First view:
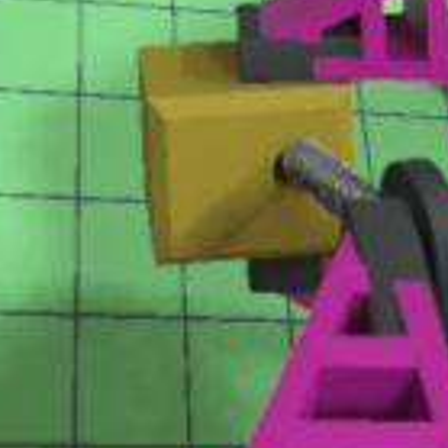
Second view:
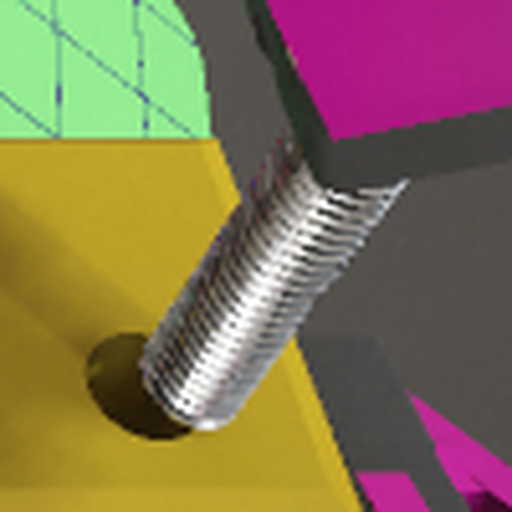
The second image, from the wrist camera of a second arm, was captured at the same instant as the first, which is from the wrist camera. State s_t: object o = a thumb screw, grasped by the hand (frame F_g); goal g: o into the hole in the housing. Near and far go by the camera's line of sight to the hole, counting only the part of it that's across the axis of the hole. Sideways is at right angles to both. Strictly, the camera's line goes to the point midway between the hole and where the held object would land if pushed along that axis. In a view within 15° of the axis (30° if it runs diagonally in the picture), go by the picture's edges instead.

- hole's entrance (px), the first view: (297, 170)
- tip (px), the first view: (302, 158)
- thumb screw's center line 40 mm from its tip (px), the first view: (432, 268)
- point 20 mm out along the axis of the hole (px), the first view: (332, 243)
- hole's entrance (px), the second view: (146, 385)
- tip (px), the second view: (188, 381)
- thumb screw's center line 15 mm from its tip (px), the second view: (283, 243)
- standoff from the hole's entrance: 0.0011 m
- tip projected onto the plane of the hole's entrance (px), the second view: (184, 393)
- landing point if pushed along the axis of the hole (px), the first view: (300, 155)
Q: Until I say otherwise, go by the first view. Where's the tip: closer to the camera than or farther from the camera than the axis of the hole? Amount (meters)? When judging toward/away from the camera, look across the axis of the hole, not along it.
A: closer, 0.0018 m
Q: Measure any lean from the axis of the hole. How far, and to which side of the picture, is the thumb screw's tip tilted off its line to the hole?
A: 10° to the left
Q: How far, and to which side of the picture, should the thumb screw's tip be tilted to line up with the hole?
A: 10° to the right
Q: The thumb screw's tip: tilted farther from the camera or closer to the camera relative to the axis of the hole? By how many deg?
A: farther, 4°
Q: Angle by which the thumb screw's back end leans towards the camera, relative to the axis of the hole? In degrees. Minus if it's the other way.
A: 4
